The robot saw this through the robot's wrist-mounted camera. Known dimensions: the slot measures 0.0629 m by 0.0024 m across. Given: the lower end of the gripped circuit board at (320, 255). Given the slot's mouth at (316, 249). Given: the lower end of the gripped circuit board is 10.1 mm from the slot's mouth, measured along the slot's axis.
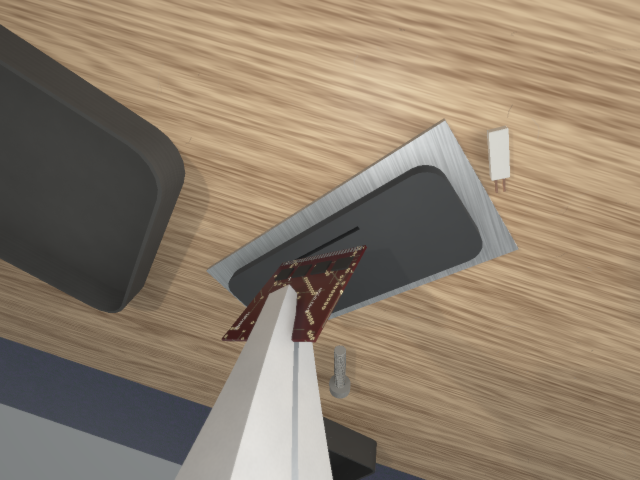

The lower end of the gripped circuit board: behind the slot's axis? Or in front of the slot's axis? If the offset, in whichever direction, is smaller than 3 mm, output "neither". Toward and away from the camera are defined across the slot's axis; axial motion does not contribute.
In front
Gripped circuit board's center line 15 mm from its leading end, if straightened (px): (315, 272)
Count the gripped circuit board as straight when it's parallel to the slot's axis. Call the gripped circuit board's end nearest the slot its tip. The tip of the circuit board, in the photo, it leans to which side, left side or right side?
right
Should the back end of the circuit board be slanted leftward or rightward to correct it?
It should be slanted rightward.
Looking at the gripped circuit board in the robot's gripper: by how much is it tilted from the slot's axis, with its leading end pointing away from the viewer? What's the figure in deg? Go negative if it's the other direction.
-6
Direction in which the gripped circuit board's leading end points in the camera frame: [0.42, -0.58, 0.70]
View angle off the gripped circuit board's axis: 48 deg
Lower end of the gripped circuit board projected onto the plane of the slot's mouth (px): (324, 245)
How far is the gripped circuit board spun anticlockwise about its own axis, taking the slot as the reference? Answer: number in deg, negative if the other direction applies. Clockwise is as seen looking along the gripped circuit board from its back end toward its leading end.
-7
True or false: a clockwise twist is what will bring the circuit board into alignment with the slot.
False
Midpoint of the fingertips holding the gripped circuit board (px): (289, 297)
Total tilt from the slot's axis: 13 deg
